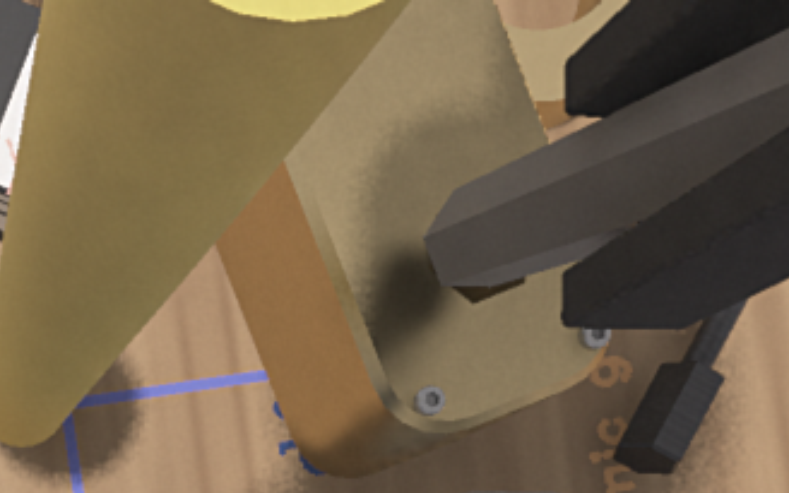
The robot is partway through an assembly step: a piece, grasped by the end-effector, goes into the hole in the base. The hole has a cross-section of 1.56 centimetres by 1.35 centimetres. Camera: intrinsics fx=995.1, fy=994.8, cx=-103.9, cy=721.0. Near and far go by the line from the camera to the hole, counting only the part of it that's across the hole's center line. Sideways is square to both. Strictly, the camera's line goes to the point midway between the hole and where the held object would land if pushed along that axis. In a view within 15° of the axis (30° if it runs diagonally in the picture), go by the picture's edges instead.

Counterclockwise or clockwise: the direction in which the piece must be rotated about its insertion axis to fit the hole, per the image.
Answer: counterclockwise
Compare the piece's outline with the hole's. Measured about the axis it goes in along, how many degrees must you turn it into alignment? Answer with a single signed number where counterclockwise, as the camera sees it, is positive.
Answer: +22 degrees
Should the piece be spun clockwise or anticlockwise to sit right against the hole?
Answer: anticlockwise
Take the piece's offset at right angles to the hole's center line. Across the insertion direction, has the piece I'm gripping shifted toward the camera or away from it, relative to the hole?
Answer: It has shifted toward the camera.
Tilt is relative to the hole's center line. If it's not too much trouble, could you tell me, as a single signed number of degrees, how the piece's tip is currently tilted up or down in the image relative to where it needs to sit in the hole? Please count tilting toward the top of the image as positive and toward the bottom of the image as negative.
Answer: +11°
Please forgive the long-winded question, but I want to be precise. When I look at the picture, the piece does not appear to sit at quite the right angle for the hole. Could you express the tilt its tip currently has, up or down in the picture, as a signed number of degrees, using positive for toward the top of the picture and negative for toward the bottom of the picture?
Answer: +11°
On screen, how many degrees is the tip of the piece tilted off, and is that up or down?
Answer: 11°, up
